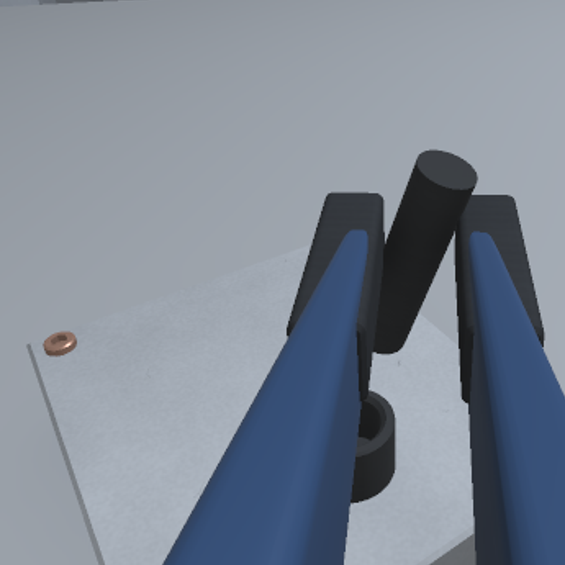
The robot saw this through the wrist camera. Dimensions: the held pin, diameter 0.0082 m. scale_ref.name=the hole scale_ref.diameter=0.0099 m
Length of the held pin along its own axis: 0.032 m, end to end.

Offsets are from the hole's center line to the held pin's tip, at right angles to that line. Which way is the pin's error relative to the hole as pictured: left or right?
Right
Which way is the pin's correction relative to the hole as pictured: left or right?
Left
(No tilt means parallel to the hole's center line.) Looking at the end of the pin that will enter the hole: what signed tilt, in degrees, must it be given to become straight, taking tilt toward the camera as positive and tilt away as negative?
10°
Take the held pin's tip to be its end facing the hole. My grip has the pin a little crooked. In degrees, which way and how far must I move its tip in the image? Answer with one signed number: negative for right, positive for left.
-16°
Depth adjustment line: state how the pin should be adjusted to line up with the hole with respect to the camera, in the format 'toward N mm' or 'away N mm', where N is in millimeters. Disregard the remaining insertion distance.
toward 5.5 mm
